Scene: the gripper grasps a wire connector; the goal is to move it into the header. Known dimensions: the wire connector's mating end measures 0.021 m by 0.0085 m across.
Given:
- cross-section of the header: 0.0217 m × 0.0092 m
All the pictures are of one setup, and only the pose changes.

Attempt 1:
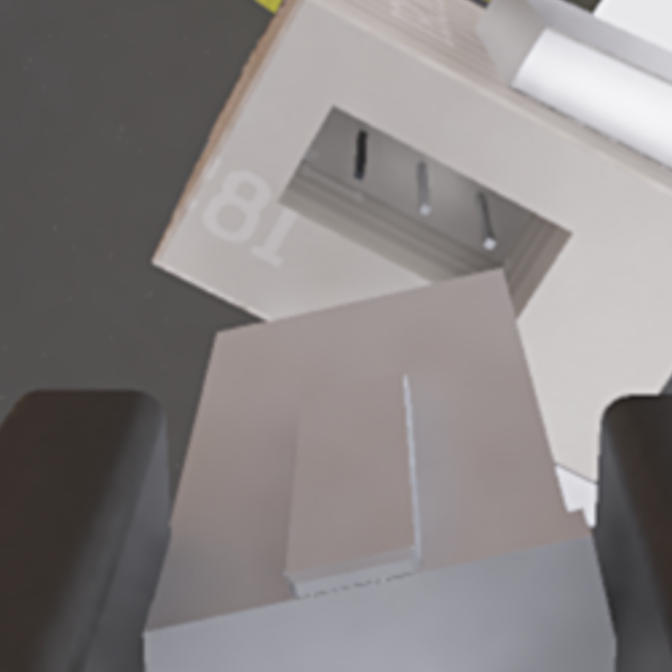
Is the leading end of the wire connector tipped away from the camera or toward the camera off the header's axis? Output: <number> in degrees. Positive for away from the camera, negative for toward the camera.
0.0
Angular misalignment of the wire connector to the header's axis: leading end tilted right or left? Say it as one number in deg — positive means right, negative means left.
-1.2
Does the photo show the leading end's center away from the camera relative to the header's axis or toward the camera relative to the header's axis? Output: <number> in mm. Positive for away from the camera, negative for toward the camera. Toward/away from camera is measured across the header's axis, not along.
6.5

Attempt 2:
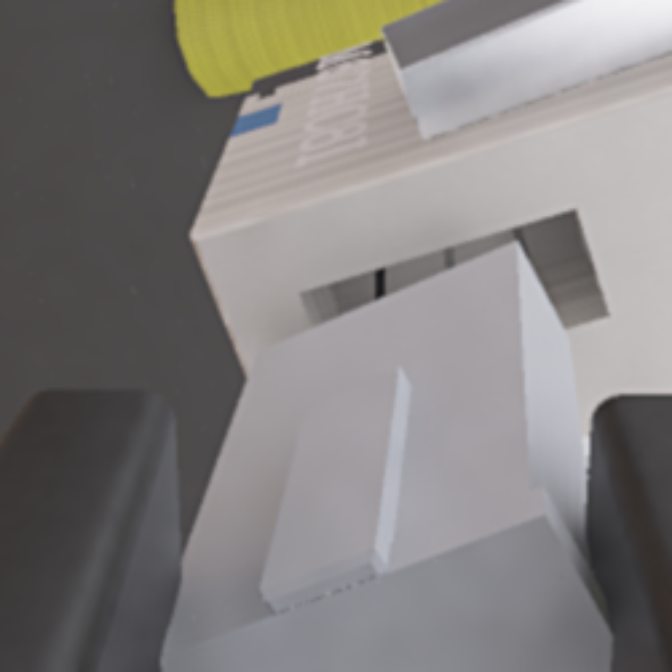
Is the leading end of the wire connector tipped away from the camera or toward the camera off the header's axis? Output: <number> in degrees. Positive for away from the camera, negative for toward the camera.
-1.3
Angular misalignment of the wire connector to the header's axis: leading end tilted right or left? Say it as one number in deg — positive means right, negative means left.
5.0
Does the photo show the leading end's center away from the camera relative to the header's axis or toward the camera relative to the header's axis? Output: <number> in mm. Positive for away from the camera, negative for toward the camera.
0.9

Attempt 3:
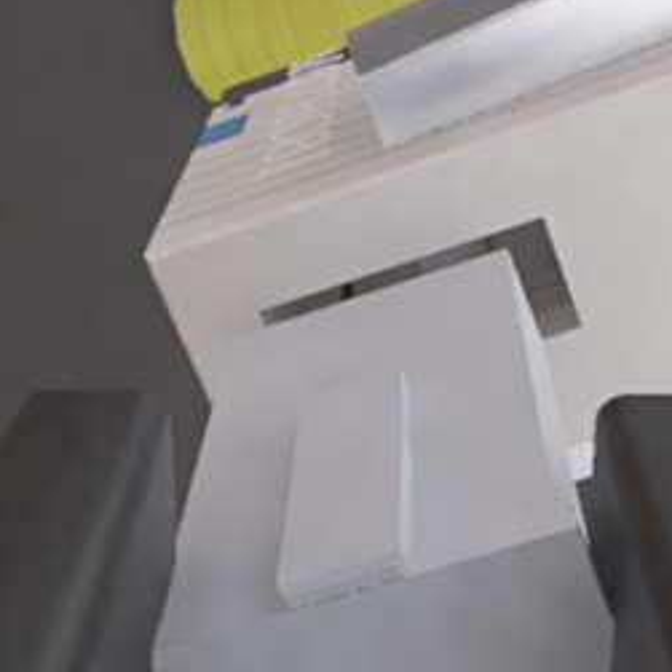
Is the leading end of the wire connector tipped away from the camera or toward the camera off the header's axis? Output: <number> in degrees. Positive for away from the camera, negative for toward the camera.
-1.8
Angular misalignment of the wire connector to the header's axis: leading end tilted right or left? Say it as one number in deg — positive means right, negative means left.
0.9
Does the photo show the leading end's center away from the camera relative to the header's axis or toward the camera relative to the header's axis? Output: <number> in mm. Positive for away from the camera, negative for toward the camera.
1.5

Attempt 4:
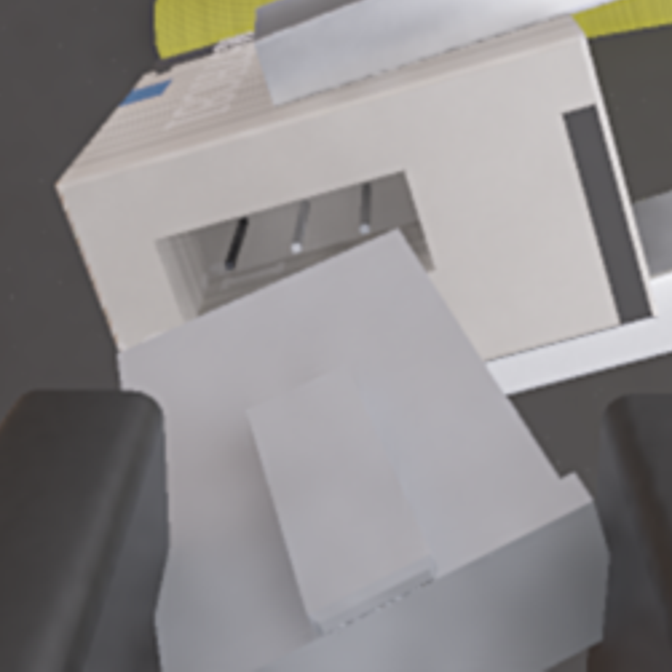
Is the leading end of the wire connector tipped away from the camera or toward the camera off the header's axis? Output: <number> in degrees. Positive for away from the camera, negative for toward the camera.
-2.4
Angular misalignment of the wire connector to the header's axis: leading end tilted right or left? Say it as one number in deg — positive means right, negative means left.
-18.4
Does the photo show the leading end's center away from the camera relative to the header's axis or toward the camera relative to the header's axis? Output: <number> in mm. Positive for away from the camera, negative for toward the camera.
-0.1

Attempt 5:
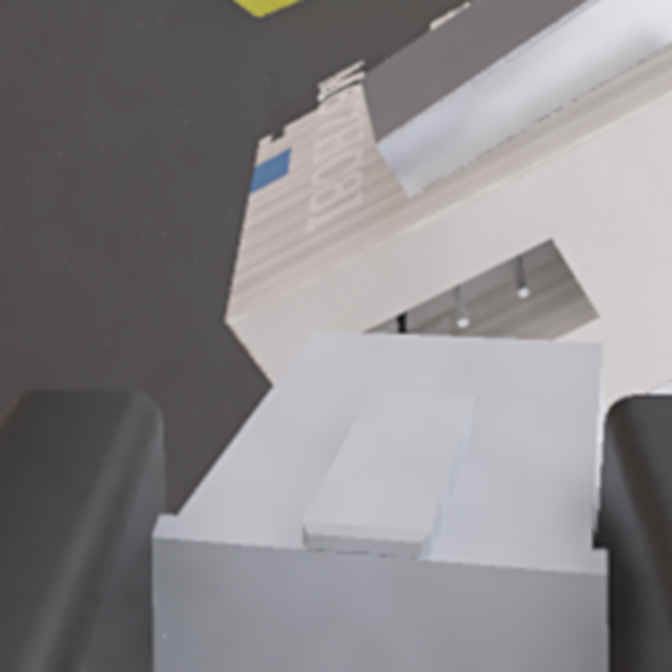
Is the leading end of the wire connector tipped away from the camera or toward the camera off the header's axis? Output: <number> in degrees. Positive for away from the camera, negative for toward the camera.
16.4
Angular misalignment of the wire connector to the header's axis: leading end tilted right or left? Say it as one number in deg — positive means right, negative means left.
11.0
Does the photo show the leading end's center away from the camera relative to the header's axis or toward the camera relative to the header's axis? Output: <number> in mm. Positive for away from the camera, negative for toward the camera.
-5.3

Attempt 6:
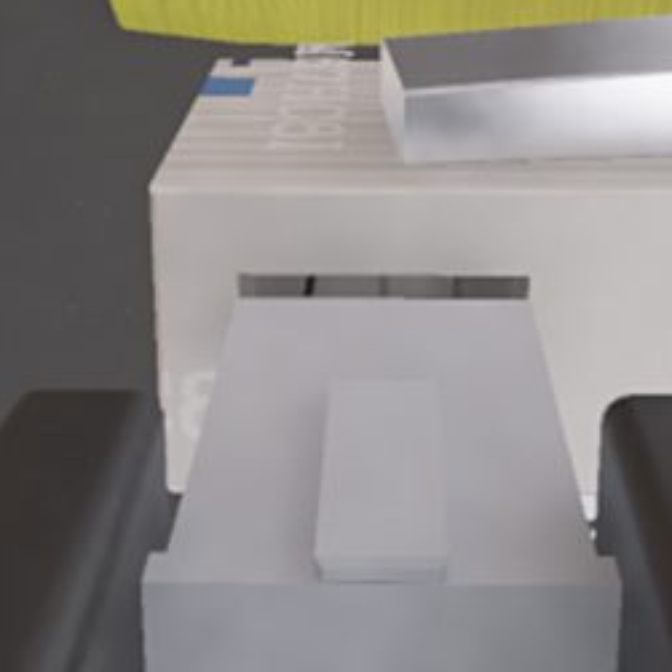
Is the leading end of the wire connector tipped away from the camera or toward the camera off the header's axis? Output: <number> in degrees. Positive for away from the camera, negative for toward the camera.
0.0
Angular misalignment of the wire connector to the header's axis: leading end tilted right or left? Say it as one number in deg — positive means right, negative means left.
0.0
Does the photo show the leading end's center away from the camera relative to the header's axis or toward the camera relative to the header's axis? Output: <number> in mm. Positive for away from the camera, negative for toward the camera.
0.0
